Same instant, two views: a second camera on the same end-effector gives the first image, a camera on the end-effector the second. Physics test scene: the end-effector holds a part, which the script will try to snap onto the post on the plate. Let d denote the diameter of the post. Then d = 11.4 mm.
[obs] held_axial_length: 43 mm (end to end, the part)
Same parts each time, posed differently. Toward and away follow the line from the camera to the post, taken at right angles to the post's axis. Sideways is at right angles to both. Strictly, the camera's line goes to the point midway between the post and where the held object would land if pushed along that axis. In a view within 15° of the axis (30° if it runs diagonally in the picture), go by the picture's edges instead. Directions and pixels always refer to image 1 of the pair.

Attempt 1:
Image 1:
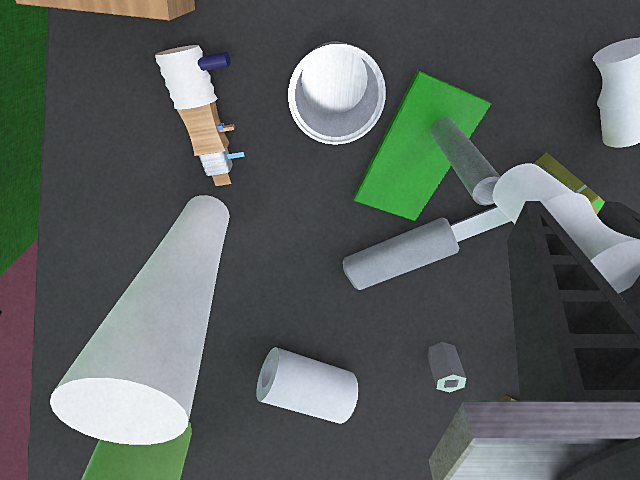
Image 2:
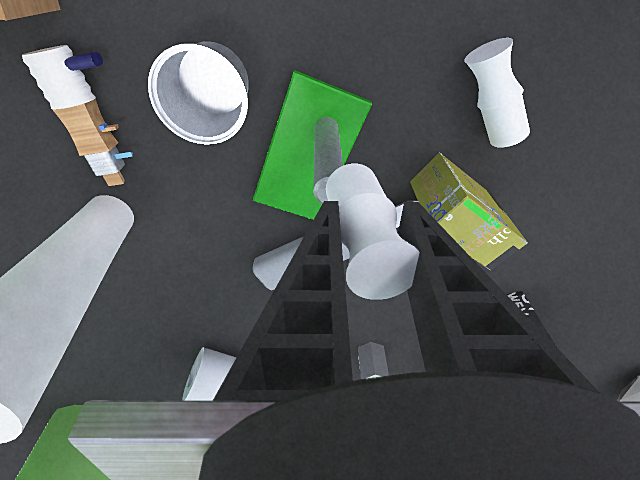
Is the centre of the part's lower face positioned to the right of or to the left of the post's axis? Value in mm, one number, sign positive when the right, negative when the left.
7.6
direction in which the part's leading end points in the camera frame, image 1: [-0.12, -0.59, 0.80]

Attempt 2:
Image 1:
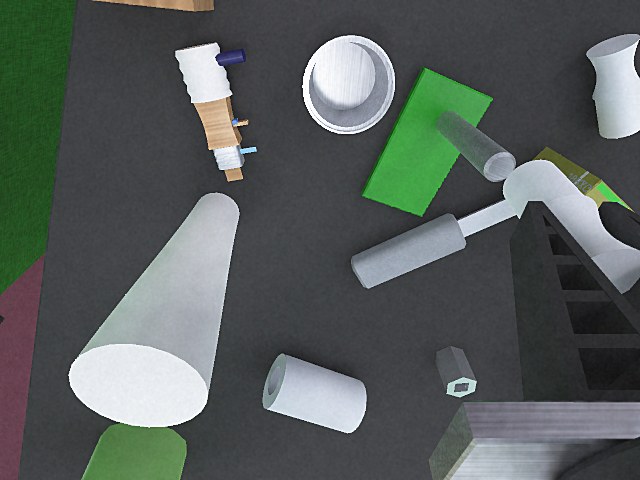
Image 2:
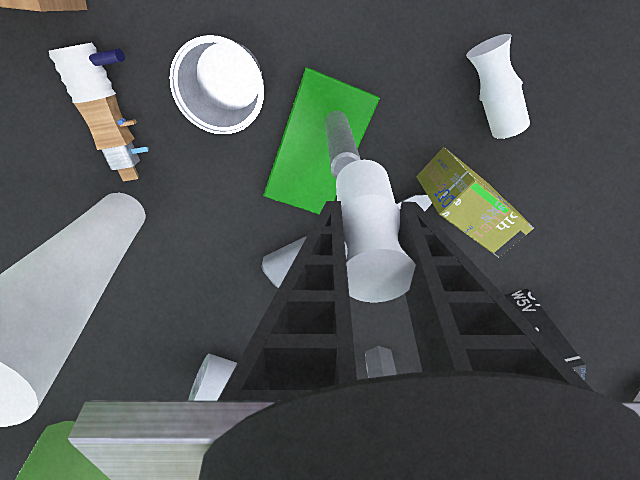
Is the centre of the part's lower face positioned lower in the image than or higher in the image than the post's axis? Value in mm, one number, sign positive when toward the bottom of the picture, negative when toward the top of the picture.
-2.4
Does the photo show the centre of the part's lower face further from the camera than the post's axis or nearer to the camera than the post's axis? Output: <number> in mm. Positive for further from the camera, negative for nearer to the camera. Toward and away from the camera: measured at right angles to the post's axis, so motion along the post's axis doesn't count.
3.2
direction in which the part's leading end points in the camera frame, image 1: [-0.01, -0.66, 0.75]

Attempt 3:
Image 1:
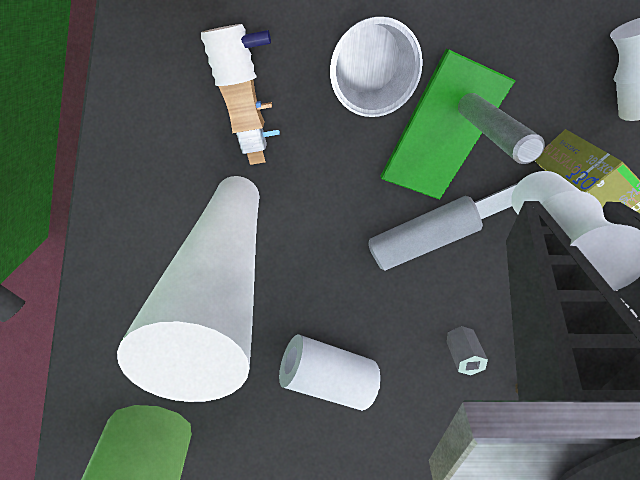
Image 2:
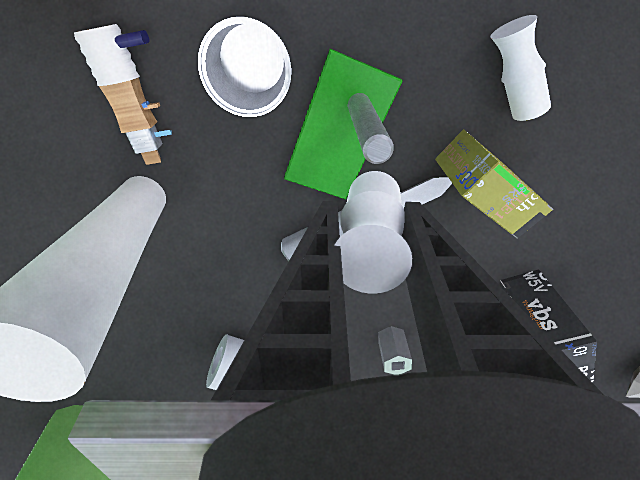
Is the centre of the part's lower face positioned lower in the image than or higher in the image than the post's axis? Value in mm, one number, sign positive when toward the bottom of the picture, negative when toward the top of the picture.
9.1
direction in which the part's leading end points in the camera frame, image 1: [0.15, -0.47, 0.87]

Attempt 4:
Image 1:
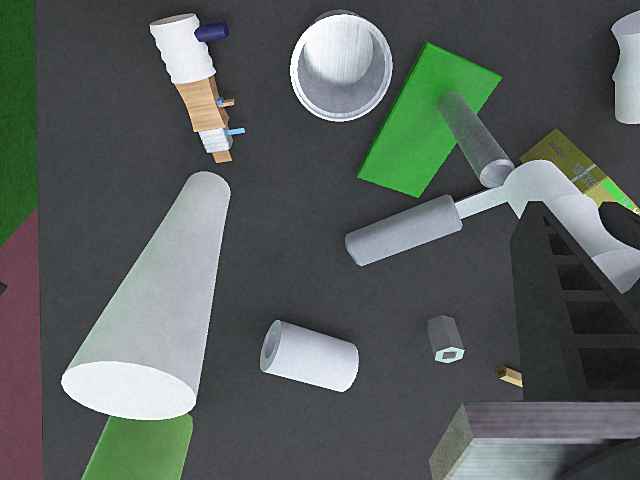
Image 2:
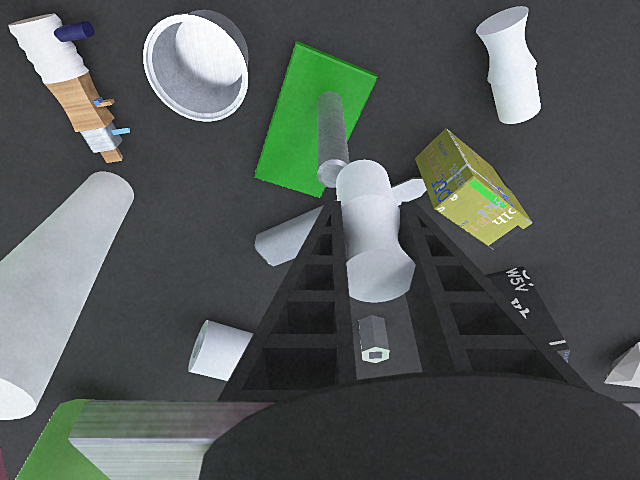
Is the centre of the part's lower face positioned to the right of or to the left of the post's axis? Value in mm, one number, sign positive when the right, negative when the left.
6.4
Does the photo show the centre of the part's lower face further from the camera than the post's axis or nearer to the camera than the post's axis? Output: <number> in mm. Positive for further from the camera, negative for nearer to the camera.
6.4
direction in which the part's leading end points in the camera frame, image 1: [-0.01, -0.66, 0.75]

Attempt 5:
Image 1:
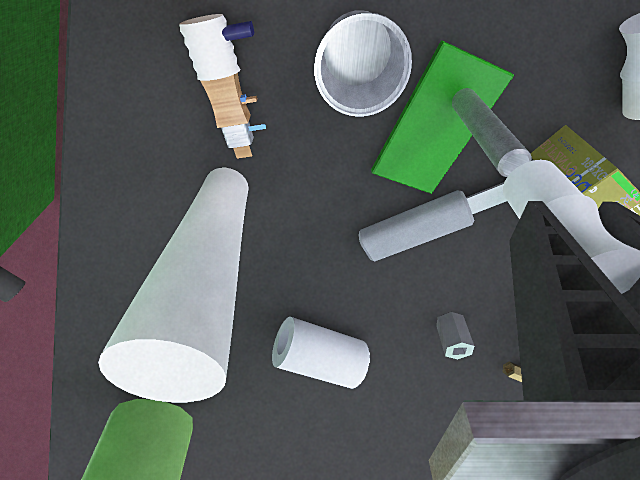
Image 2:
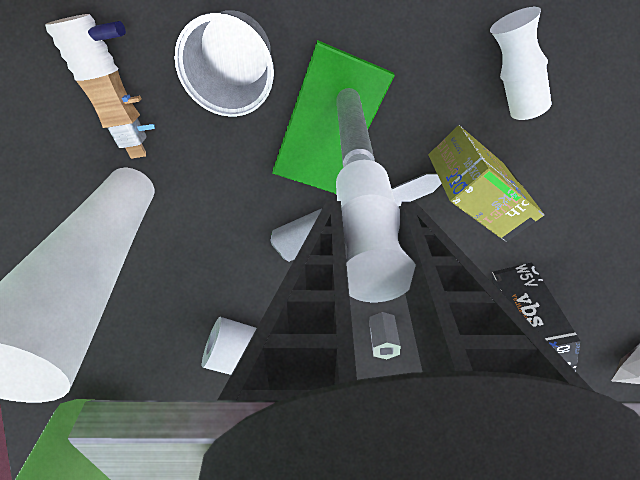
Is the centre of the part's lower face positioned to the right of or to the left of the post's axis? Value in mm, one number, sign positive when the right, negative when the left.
0.0
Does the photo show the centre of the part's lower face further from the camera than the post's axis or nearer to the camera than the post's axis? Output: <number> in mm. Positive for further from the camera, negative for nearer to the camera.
0.0
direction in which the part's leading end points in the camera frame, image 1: [-0.01, -0.66, 0.75]

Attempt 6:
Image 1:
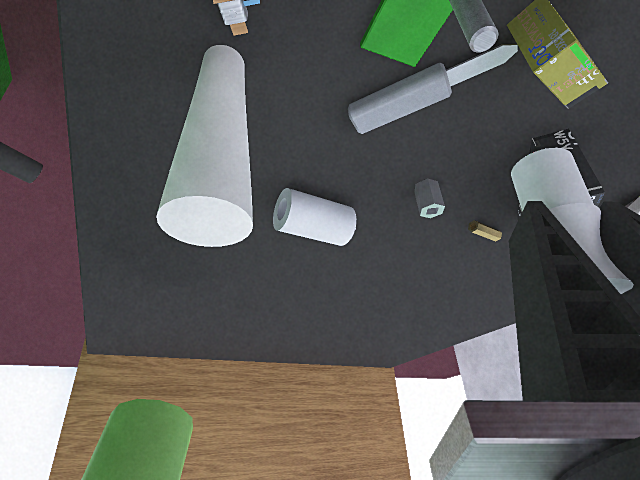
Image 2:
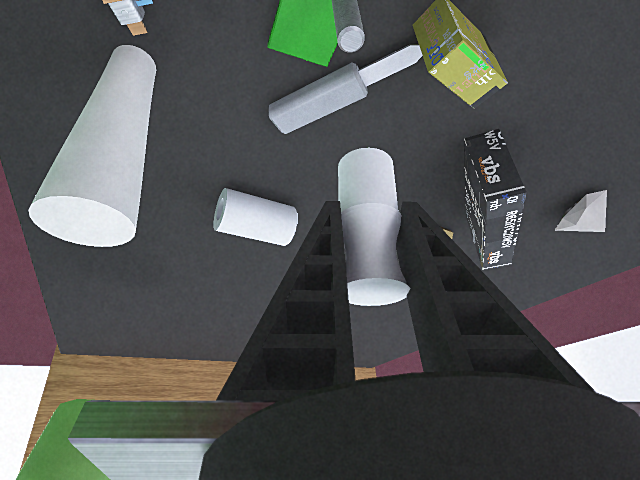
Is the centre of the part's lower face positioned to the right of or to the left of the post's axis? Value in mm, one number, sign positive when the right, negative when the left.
-1.2
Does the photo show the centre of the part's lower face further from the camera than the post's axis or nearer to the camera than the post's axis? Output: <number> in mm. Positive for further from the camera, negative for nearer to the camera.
-3.3
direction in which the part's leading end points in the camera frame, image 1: [0.01, -0.87, 0.50]
